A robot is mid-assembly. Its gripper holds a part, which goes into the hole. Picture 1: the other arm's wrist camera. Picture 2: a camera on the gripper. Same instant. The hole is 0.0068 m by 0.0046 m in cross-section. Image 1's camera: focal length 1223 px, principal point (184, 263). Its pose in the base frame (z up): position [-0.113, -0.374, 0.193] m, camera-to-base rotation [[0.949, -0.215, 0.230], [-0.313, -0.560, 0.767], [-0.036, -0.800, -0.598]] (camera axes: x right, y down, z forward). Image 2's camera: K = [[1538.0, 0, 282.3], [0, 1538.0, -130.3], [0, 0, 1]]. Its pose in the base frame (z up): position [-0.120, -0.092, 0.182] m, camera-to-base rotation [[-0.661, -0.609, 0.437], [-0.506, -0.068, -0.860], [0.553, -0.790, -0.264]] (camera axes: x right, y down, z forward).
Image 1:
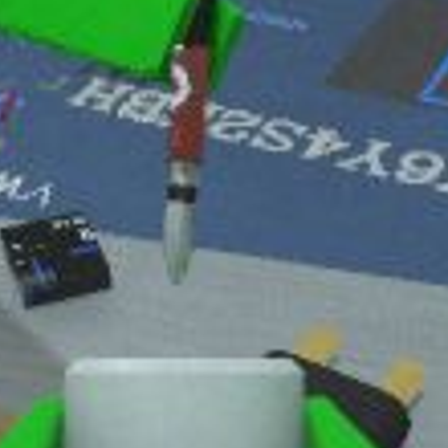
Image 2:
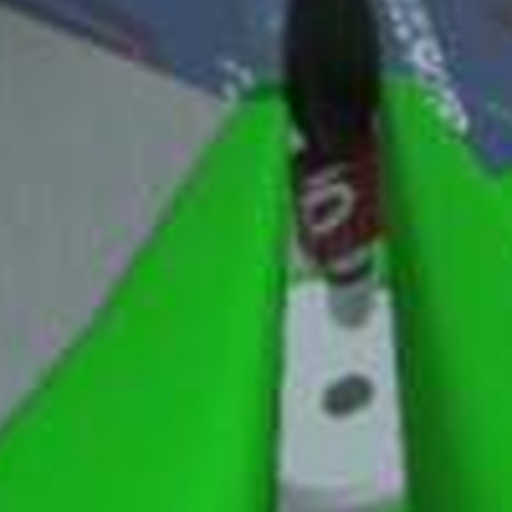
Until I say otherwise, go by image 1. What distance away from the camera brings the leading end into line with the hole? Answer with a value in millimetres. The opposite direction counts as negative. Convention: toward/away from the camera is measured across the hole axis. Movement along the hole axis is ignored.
2.7

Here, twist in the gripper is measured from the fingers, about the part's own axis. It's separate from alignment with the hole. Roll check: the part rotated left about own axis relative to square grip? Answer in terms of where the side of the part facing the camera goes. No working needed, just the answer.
no

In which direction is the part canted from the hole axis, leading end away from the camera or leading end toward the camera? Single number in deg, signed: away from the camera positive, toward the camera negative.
0.8

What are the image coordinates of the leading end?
(175, 282)

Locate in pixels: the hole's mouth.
(159, 359)

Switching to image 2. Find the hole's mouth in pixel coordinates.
(347, 395)

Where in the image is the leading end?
(354, 324)

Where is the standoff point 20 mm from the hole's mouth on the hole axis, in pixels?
(341, 295)

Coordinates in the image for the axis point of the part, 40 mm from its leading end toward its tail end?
(332, 74)

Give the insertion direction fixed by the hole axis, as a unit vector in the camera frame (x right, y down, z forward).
[0.06, 0.77, 0.63]

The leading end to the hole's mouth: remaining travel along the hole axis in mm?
9.9 mm

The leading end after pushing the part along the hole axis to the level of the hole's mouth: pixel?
(357, 372)

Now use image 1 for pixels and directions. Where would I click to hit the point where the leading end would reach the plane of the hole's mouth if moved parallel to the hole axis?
(175, 359)
